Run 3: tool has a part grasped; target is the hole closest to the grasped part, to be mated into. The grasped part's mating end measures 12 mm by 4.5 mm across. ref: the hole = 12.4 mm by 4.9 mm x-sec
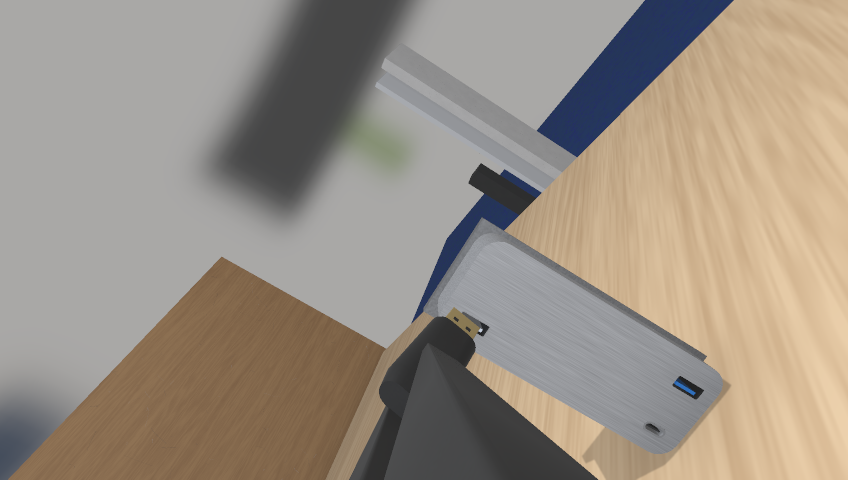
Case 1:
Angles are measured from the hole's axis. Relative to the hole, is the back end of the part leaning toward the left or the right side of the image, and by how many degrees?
Toward the left side, 25 degrees

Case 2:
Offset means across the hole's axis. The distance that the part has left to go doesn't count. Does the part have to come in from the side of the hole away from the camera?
No

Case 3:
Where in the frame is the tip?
[463, 321]

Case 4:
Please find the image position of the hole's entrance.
[473, 324]

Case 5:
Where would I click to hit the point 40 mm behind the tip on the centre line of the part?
[417, 384]

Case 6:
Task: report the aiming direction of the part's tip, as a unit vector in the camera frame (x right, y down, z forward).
[0.41, -0.26, 0.88]

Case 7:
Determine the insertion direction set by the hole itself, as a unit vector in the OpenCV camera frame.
[0.00, -0.19, 0.98]

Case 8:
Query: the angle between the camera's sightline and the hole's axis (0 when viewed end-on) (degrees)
24°

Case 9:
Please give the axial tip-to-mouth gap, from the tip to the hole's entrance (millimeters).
9.5 mm

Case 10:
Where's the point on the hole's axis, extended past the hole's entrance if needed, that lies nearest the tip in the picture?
[476, 334]
